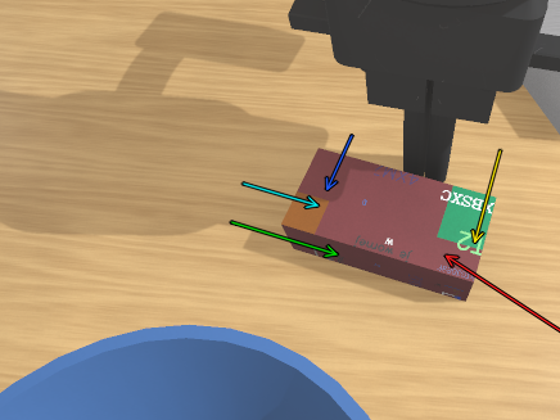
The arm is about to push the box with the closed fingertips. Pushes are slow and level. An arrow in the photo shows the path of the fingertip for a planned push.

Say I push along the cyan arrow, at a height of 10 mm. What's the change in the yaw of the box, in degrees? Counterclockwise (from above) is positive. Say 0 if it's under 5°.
0
